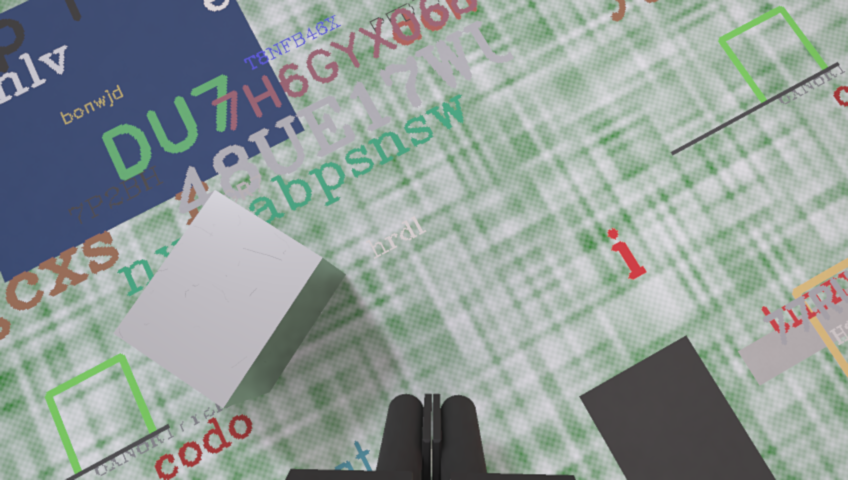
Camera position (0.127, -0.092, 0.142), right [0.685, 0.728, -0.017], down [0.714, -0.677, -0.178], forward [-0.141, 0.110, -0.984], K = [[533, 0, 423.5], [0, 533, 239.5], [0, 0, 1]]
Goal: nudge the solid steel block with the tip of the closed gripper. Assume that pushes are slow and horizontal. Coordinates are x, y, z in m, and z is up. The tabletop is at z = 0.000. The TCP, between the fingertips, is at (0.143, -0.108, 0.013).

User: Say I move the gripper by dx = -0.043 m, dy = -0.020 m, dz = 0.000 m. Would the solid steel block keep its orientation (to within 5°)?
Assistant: No.
